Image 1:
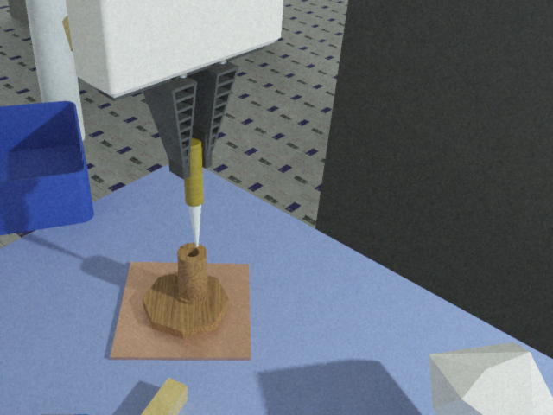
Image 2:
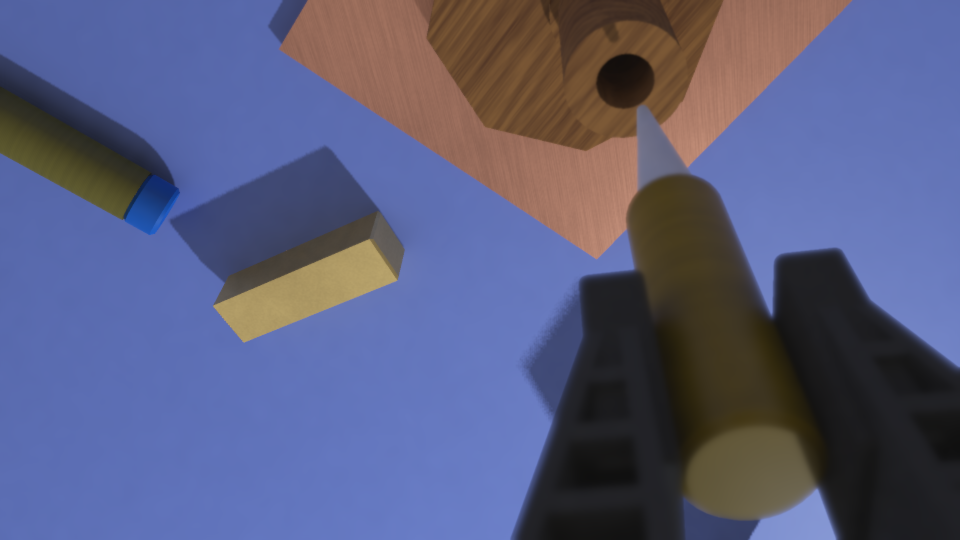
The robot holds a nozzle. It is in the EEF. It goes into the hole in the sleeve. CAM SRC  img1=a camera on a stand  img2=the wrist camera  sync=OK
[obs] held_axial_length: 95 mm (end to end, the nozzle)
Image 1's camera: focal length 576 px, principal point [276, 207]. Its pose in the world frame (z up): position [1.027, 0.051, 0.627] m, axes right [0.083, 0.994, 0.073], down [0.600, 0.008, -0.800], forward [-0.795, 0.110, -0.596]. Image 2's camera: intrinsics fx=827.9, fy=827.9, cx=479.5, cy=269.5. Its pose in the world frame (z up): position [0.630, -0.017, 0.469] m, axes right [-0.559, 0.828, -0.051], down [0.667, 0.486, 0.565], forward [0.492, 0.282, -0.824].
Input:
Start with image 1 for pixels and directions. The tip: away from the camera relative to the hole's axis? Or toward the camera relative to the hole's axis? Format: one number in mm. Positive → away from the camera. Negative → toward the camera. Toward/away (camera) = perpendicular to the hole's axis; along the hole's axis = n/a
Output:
-0.8
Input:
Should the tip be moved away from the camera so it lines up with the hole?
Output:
yes
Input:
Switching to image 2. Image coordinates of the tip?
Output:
[642, 110]
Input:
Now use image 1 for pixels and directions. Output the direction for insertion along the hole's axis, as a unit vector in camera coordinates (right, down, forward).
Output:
[-0.07, 0.80, 0.60]
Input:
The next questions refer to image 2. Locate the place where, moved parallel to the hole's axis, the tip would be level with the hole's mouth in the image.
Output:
[638, 95]
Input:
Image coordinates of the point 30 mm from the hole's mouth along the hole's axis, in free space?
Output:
[642, 149]
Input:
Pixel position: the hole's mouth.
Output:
[625, 81]
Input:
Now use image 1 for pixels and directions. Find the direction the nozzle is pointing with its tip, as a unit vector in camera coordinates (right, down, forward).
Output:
[-0.04, 0.82, 0.57]
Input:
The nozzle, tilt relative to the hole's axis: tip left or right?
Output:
right
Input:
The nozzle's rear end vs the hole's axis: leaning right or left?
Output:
left
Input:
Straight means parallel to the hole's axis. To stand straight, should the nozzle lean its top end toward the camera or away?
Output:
toward
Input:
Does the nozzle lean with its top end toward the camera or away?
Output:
away
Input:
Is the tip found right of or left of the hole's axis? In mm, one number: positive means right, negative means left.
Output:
3.9
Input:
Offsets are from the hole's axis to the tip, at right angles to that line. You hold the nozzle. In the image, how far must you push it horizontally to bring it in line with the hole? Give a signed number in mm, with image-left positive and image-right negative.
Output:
+3.9 mm
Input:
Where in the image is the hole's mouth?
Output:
[192, 252]
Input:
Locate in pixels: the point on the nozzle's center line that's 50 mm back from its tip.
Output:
[194, 194]
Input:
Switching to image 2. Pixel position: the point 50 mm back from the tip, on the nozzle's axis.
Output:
[681, 238]
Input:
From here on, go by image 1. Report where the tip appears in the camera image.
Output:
[196, 246]
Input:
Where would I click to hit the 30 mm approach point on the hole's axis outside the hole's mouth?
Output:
[191, 223]
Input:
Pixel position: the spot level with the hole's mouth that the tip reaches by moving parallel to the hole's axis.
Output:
[197, 252]
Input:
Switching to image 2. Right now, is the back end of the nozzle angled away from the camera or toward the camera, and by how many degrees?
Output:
Toward the camera, 3 degrees
